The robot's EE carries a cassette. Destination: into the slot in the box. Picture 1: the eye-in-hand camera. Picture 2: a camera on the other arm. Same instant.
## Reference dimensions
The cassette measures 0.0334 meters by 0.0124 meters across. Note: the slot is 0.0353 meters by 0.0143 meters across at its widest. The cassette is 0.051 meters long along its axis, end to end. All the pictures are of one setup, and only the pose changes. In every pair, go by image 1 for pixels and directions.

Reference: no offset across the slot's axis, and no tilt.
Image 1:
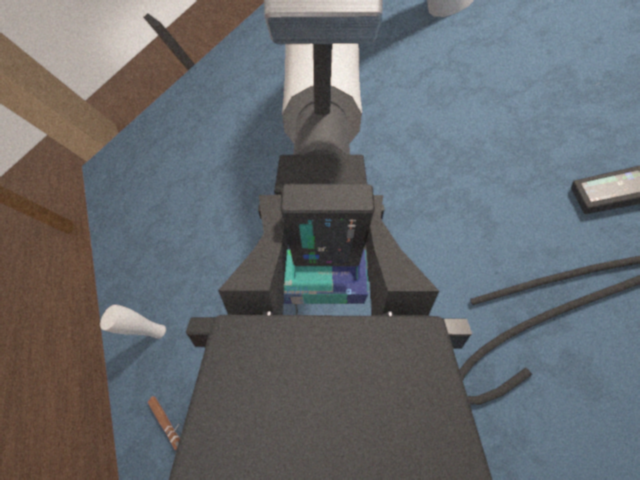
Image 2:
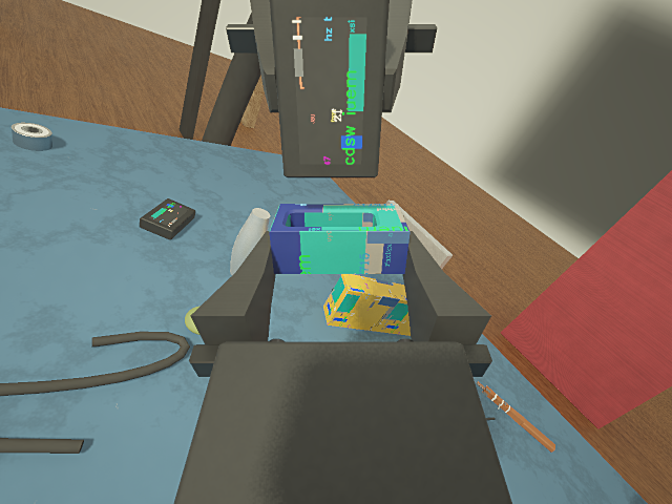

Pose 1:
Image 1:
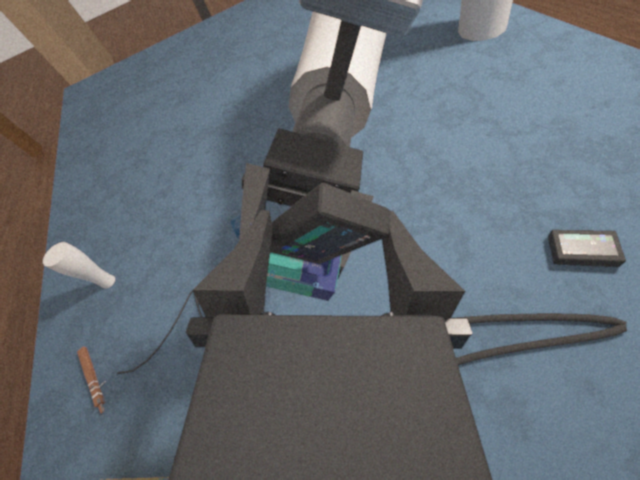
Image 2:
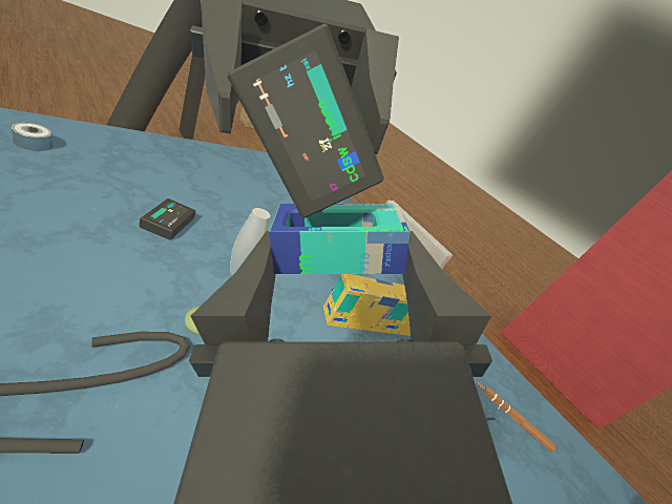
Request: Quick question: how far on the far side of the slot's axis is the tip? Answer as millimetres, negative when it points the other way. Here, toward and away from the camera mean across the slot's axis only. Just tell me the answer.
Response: 0.4

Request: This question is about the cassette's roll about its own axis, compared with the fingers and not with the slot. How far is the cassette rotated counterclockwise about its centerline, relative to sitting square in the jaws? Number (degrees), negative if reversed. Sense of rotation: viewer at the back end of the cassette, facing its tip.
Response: -4

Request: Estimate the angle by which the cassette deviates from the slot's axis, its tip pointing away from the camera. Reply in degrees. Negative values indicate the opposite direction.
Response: 0

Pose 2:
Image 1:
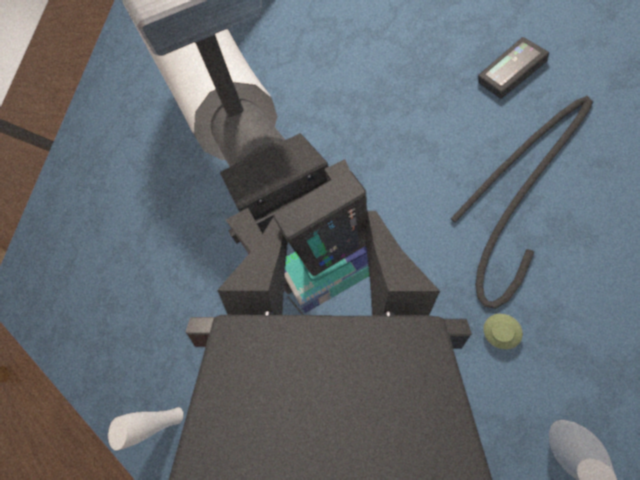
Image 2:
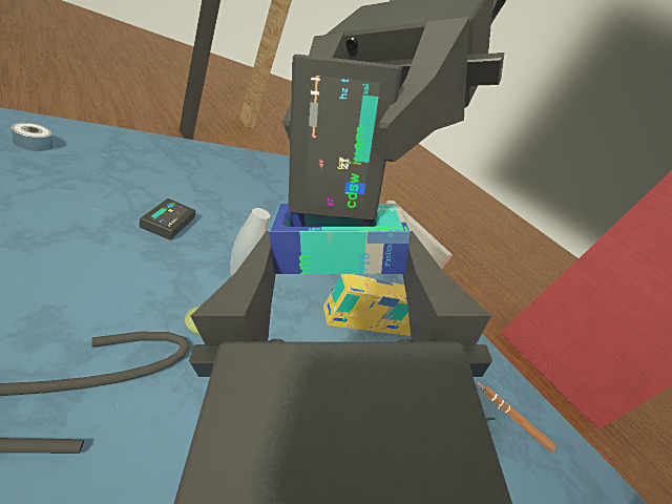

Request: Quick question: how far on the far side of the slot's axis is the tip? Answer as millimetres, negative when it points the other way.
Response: -0.2

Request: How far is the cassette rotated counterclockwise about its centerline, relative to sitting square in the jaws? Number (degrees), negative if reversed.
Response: 30

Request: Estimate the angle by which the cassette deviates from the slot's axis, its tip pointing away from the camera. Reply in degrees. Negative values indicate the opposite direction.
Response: 3
